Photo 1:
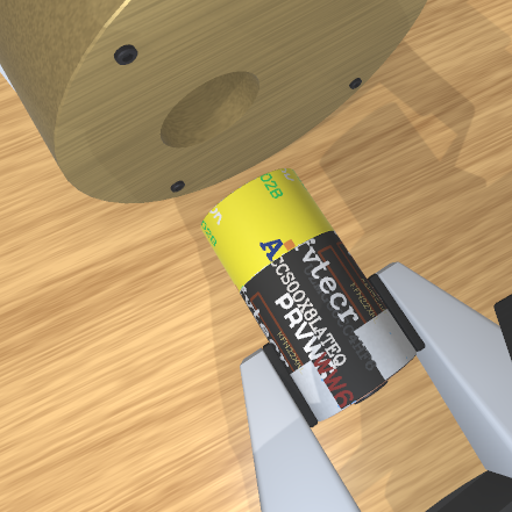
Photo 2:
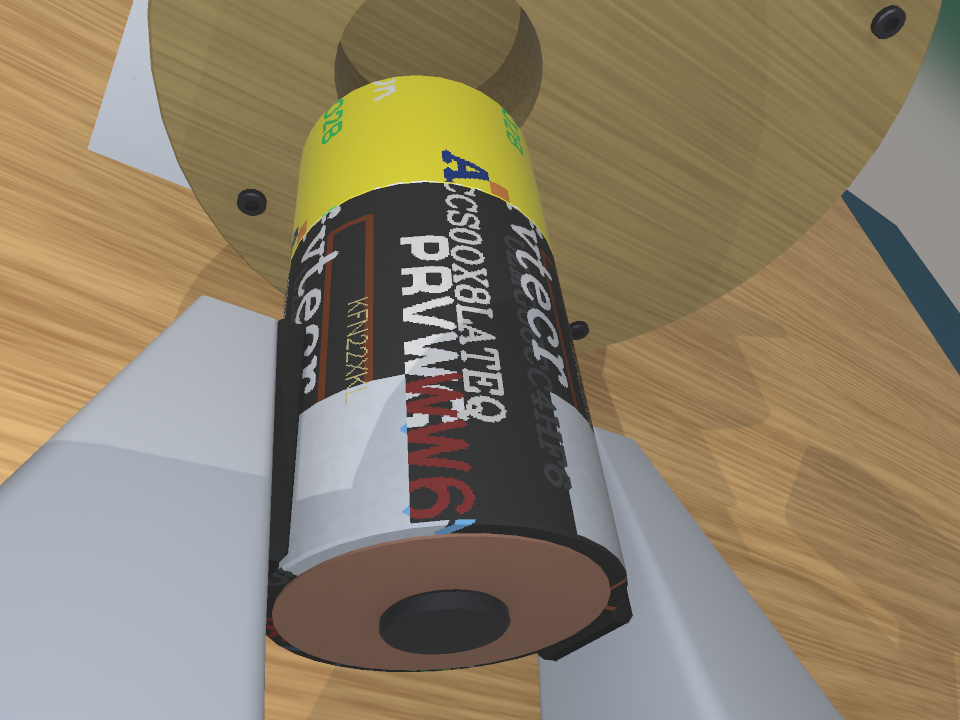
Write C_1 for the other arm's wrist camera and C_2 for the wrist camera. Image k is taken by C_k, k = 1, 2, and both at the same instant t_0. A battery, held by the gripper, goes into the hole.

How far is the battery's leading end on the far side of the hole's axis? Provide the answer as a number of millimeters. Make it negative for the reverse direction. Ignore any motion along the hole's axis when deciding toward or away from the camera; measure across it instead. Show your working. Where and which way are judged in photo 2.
Photo 2: tip at [417, 180], hole at [440, 79]
Photo 1: tip at [248, 199], hole at [211, 111]
Let g be the gap along the axis, d the offset away from photo 2's camera, and s the offset to the right in photo 2
s ≈ -4.7 mm
In photo 2 it looks 10.1 mm out along the axis: 0.48 g + 0.88 d + 0.04 s = 10.1
In photo 1 it looks 22.0 mm out along the axis: 0.9 g + 0.39 d - 0.2 s = 22.0
Solving: g = 24.0 mm, d = -1.4 mm
Final answer: -1.4

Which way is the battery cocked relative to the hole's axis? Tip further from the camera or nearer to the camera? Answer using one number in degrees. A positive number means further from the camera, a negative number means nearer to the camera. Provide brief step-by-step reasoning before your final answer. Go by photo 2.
If it were straight, the battery would be seen about 36° from end-on
It's seen about 36° from end-on
Its rear end leans 36 - 36 = 0°
Final answer: 0

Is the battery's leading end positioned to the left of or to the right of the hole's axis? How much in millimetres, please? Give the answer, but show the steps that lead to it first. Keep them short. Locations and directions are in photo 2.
Tip at [417, 180], hole at [440, 79]
Gap along the axis ≈ 24.2 mm
Pushed straight in, it lands at [404, 74]
Its miss has a component of 34.3 px to the left
Scale that way ≈ 7.37 px/mm
Offset = 34.3 / 7.37 = 4.7 mm
Final answer: 4.7 mm left

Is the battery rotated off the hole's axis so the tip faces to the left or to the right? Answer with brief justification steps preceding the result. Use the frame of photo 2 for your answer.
Tip at [417, 180]
50 mm back along its center line: [444, 614]
If it were straight, that would be at [468, 607]
The difference has a component of 25.7 px to the left
At about 14.35 px/mm, that's 25.7 / 14.35 = 1.8 mm
Its rear end leans asin(1.8 / 50) = 2° that way, so its tip points to the right
Final answer: right
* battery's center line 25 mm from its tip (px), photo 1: [305, 288]
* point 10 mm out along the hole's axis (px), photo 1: [232, 141]
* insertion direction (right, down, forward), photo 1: [-0.56, -0.78, 0.29]
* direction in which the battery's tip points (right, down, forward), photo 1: [-0.54, -0.80, 0.27]
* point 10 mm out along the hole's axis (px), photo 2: [447, 119]
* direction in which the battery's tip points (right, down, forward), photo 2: [-0.09, -0.76, 0.64]
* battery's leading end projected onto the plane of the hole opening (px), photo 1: [196, 123]

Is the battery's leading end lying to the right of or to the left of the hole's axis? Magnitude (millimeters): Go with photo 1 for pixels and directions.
4.8 mm left

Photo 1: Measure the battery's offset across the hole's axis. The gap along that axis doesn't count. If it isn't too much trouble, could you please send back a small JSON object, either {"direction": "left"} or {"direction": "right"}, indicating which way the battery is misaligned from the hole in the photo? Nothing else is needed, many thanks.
{"direction": "left"}

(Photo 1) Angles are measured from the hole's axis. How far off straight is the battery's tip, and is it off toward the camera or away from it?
2°, toward the camera
